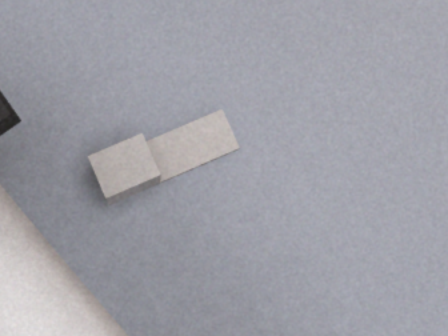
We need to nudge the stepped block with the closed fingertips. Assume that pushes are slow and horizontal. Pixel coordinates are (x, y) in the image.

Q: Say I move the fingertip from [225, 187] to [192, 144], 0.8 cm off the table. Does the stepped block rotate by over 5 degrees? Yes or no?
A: Yes
